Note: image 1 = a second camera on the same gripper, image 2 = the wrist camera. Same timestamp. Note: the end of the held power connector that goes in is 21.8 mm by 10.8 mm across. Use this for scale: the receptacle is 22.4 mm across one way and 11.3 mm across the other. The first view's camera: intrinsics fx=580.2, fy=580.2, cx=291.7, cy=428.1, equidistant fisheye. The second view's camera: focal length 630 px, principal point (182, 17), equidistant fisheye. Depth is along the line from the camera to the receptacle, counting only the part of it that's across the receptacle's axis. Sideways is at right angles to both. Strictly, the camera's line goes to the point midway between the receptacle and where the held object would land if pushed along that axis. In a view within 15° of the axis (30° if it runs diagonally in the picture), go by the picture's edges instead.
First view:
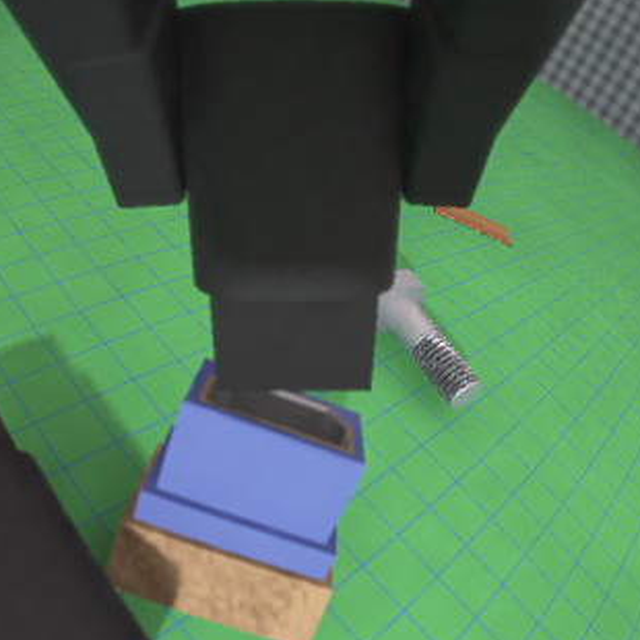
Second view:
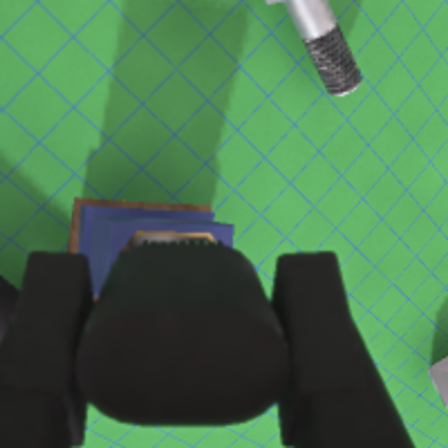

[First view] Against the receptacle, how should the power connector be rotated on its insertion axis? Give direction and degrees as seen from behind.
Clockwise 5°

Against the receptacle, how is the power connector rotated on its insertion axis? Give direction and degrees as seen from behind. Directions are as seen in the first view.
Anticlockwise 5°

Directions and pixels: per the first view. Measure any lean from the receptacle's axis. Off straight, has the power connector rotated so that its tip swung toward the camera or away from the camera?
Away from the camera

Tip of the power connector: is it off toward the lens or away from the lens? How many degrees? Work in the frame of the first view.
Away from the lens, 11°

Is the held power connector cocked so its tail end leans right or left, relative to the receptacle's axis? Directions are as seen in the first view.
Left

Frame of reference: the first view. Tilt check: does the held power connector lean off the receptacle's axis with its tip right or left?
Right

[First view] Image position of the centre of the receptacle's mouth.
(280, 407)

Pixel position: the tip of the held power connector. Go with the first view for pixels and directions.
(294, 372)

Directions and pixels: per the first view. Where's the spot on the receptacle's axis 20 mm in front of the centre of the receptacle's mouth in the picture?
(329, 289)

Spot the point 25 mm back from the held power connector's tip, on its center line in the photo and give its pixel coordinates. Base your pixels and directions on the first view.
(294, 208)

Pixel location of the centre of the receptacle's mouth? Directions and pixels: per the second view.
(172, 262)

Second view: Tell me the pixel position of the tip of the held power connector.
(182, 265)

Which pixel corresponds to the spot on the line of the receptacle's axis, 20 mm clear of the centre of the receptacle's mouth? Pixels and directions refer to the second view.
(210, 275)

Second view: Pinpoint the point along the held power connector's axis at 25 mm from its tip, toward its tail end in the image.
(182, 305)

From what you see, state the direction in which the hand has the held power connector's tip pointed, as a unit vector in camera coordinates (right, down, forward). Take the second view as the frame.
[0.00, 0.12, 0.99]

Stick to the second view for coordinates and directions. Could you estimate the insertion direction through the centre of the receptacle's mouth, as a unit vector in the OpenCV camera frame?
[-0.35, 0.24, 0.90]

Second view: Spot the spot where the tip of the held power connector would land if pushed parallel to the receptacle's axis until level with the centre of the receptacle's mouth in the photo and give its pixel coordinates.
(172, 261)

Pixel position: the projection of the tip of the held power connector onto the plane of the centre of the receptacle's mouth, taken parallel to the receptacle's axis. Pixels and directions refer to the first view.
(279, 407)
